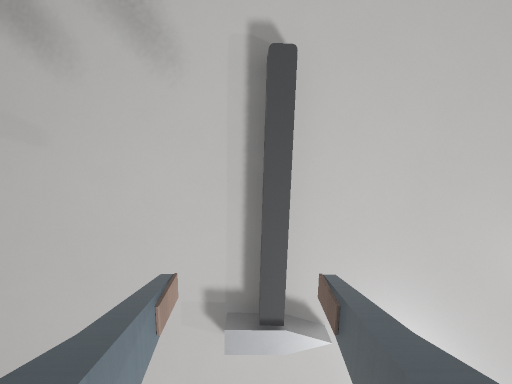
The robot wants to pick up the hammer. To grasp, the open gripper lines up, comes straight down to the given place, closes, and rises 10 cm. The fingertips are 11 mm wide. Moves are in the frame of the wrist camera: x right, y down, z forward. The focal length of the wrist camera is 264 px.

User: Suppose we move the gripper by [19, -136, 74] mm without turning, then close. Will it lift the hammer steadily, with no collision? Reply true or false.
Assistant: false

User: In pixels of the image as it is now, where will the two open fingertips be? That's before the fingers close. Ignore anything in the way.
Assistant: [235, 58] and [320, 59]
